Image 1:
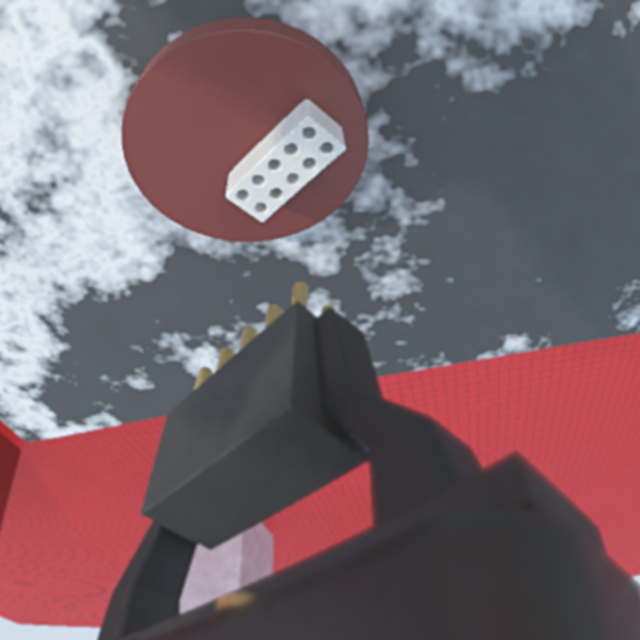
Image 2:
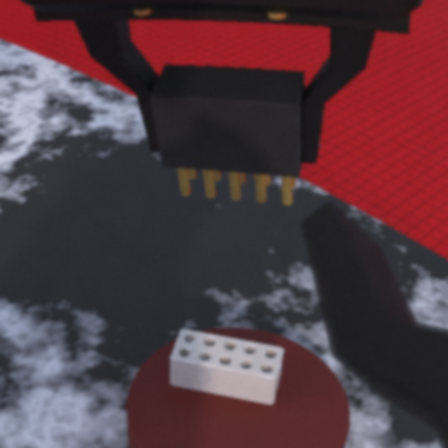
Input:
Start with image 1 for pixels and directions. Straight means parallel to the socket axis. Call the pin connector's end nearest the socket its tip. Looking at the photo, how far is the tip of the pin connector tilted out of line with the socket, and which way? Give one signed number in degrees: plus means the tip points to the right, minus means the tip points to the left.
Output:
3°

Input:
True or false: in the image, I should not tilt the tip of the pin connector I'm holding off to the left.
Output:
False

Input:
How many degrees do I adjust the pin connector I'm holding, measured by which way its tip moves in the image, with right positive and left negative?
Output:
-3°

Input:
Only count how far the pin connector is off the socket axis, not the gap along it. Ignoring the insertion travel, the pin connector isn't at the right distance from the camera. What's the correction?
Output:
Move it farther from the camera.

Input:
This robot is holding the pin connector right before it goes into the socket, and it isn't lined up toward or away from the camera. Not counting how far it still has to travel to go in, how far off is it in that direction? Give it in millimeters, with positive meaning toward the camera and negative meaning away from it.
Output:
+2.6 mm

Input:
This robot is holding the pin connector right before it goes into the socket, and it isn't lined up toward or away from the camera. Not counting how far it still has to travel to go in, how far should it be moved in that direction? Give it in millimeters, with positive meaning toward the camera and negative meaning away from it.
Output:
-2.6 mm

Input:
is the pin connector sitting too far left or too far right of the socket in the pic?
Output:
too far left

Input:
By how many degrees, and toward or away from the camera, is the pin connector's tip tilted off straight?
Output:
10 degrees, away from the camera.

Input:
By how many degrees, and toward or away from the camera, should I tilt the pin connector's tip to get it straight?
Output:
10 degrees, toward the camera.
